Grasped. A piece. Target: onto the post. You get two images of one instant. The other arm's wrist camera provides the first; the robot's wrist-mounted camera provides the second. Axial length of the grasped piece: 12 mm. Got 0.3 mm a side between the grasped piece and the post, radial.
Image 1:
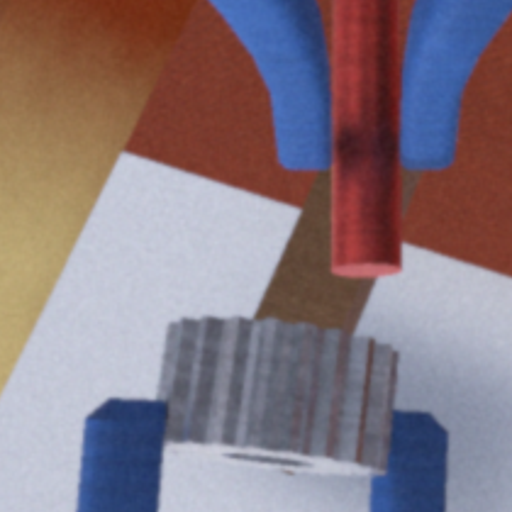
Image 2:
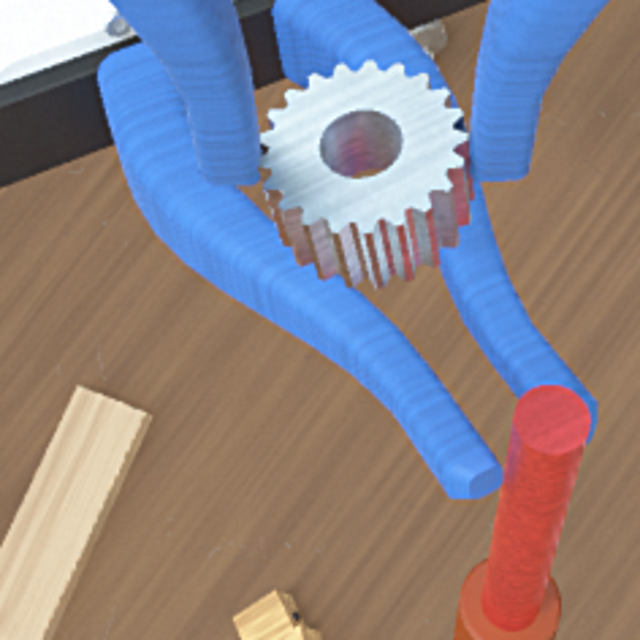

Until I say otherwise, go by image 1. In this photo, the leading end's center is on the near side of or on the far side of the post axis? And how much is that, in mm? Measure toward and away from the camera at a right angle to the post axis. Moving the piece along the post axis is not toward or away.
Near side, 29.3 mm
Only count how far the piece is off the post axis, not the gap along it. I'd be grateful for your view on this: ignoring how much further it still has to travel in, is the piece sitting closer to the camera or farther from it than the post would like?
closer
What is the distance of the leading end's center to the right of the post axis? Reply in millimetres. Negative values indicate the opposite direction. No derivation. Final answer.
-9.5
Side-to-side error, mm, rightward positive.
-9.5 mm
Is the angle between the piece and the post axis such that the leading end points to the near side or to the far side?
Far side
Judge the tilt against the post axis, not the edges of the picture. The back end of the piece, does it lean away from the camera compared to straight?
No
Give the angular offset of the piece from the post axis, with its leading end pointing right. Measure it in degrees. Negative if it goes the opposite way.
7
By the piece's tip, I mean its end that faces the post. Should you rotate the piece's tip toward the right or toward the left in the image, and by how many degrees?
Toward the left, 7°
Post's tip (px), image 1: (367, 270)
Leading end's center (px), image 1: (284, 341)
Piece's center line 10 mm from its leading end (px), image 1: (270, 439)
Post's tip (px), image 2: (552, 418)
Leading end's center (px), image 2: (373, 202)
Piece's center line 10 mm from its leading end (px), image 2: (363, 154)
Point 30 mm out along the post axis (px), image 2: (582, 286)
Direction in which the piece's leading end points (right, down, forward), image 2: [0.10, 0.58, 0.81]
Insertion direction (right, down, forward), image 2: [-0.02, 0.60, 0.80]
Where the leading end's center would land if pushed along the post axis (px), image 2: (373, 260)
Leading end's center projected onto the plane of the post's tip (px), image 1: (285, 219)
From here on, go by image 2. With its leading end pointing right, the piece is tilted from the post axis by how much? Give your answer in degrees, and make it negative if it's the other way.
7
